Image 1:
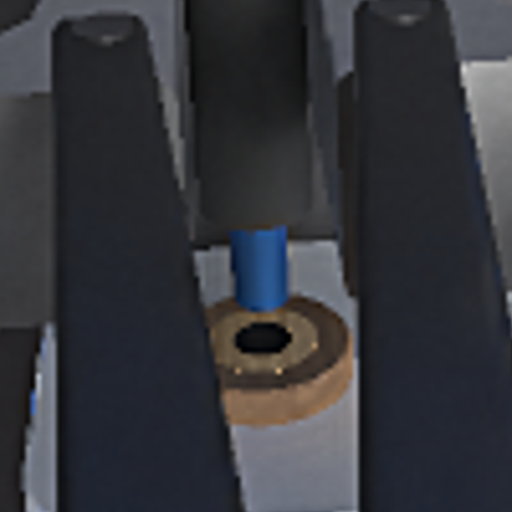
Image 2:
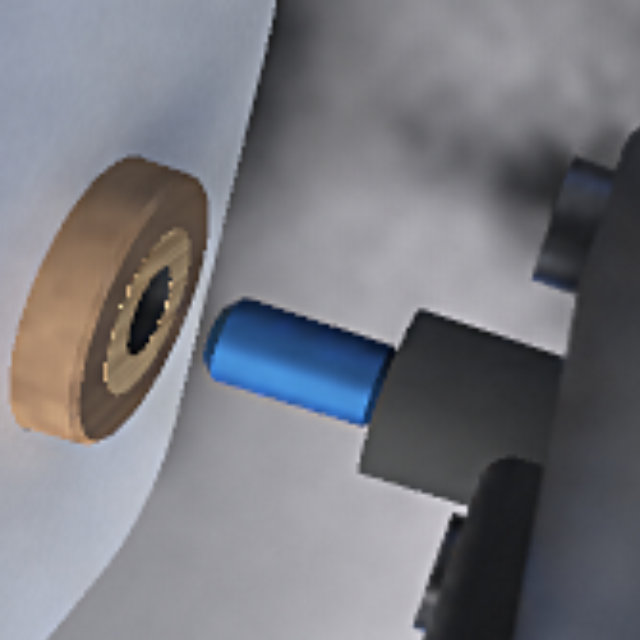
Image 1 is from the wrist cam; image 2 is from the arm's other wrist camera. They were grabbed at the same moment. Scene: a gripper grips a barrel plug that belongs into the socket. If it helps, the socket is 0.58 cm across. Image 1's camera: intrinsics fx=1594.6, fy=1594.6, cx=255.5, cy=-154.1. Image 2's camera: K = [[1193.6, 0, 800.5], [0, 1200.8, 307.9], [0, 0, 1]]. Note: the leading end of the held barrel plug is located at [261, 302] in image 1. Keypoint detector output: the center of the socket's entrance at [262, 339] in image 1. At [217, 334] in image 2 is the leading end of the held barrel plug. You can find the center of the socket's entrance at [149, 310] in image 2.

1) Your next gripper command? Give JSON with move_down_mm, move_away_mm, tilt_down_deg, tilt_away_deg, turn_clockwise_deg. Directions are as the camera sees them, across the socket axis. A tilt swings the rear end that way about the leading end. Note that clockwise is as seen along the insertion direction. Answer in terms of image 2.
{"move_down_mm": -0.1, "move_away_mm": -0.1, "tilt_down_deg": 0, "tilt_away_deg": 0, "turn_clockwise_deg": 0}
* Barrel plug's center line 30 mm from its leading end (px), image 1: [245, 16]
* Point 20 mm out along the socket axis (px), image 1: [251, 154]
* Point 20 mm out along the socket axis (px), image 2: [466, 410]
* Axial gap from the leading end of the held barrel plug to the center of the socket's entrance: 4.1 mm
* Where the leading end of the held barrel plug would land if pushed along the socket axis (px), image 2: [149, 313]
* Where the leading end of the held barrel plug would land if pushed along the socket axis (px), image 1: [264, 339]
